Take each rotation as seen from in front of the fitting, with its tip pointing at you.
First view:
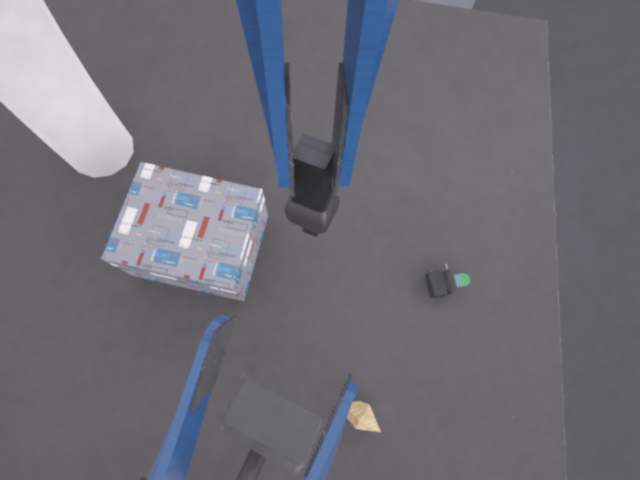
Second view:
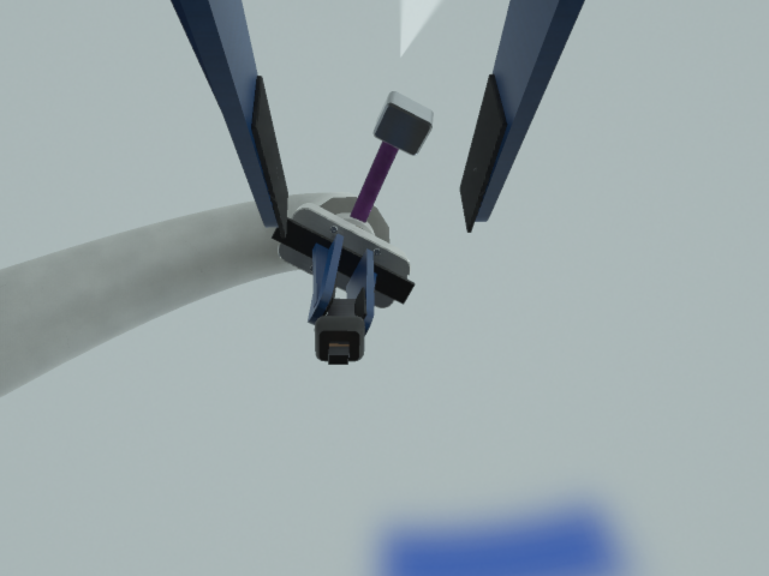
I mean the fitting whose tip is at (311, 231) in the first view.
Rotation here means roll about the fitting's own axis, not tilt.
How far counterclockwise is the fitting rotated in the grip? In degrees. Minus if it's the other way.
26.7

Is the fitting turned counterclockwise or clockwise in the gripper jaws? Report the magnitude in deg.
26.7° counterclockwise

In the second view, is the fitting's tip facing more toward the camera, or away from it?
Toward
